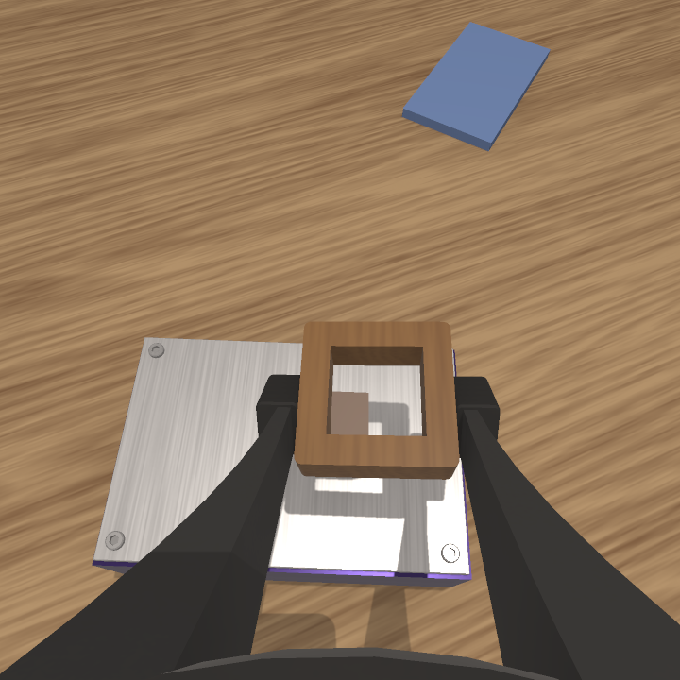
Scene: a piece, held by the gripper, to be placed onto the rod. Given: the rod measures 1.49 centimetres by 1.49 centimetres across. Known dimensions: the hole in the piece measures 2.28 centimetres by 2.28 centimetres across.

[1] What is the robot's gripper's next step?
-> Swing the piece's rear end 4 deg to the right, pivoting on its leading end. Move the piece 8.7 mm to the left. Then guide it straight on.
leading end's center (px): (376, 406)
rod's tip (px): (341, 417)
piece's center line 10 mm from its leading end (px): (376, 391)
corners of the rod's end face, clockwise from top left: (314, 390), (369, 392), (368, 445), (311, 443)
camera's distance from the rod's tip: 14.7 cm
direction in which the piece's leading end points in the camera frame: [0.06, 0.47, 0.88]
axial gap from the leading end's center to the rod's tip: 7.7 mm
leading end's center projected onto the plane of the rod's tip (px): (374, 416)
